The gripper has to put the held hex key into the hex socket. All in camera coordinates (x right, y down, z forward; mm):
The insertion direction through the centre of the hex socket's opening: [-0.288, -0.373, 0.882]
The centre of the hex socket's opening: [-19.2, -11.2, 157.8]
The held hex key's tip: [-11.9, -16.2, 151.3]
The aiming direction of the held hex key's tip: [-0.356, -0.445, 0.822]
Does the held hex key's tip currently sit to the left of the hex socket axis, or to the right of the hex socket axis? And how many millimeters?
6 mm right
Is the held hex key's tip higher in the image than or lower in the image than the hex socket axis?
Higher
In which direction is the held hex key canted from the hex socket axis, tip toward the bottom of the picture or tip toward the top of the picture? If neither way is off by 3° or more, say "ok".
Up
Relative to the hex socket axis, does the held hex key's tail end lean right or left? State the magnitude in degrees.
4° right
